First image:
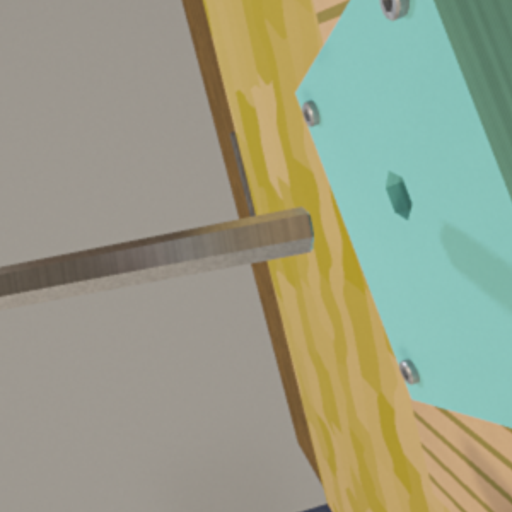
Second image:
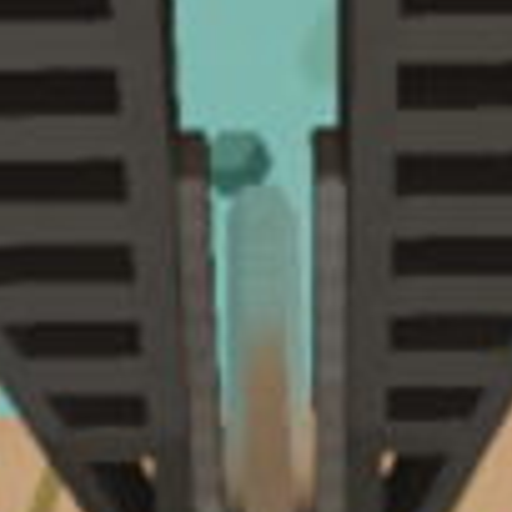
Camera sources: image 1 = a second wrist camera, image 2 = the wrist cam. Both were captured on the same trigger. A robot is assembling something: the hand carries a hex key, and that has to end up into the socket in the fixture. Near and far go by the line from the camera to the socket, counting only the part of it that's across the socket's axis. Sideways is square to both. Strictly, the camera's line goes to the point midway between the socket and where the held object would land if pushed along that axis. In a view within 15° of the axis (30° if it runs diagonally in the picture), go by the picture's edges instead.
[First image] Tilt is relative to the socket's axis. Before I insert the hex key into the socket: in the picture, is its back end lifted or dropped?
Lifted
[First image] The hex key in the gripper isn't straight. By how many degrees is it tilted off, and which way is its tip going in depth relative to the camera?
2°, tip toward the camera
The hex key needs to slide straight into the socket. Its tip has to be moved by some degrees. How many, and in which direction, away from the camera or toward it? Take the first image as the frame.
2 degrees, away from the camera.
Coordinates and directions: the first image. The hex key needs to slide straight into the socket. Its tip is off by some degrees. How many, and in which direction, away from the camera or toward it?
2 degrees, toward the camera.
